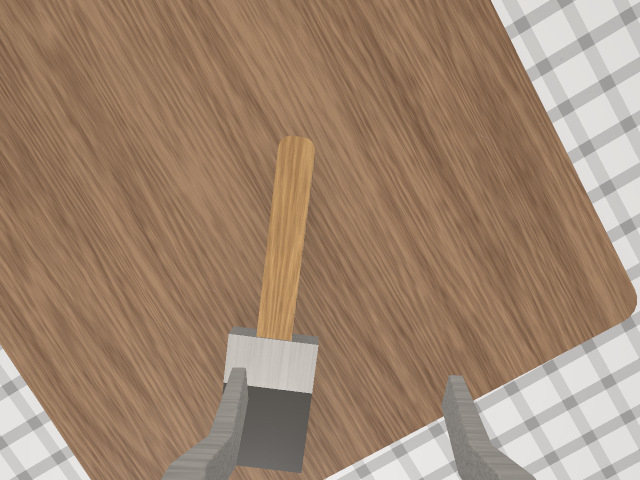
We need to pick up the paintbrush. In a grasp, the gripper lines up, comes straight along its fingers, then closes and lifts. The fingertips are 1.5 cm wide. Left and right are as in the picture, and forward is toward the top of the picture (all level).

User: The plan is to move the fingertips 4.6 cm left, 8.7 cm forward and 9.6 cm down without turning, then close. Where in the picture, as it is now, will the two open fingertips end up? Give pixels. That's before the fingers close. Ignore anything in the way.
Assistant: [181, 133] and [305, 138]

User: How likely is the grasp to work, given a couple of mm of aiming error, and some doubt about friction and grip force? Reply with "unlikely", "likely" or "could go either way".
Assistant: unlikely
